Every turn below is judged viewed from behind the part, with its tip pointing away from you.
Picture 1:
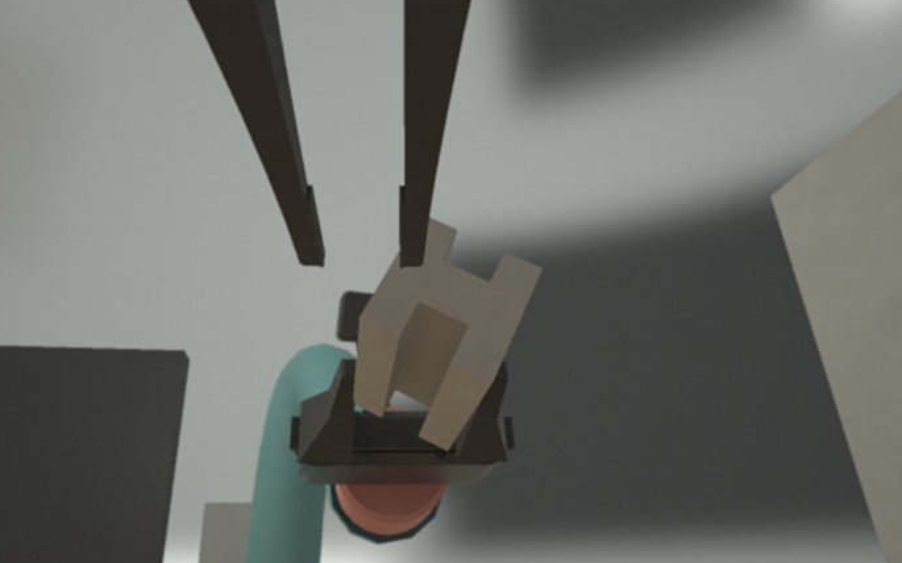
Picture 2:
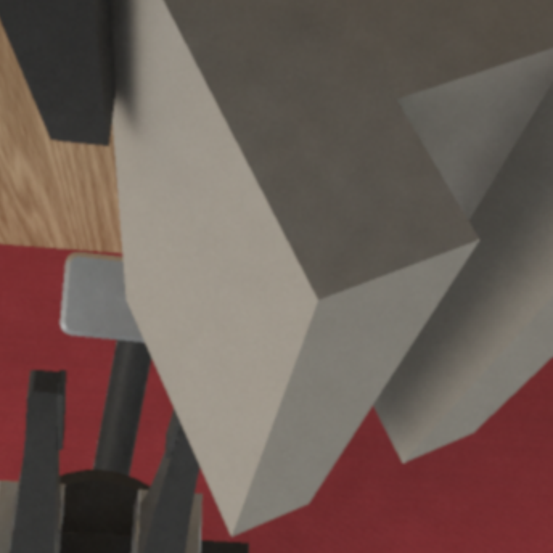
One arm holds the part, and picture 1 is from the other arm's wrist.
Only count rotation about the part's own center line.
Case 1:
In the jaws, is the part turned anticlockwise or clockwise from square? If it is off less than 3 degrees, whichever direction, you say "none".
Anticlockwise
